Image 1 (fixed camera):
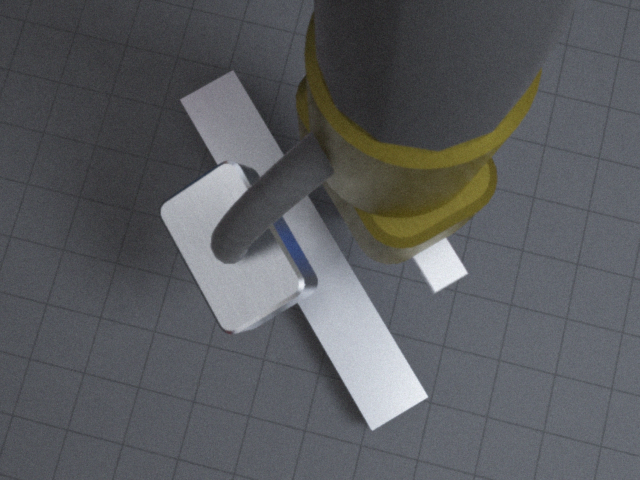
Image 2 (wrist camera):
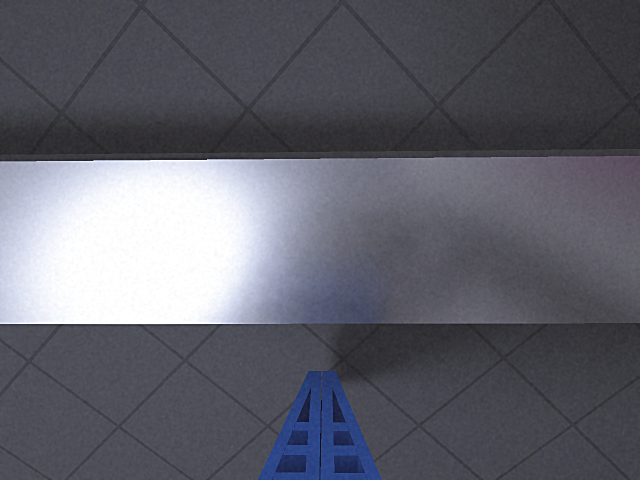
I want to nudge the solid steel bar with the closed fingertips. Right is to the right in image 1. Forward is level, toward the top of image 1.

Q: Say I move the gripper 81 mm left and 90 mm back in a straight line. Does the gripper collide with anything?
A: Yes
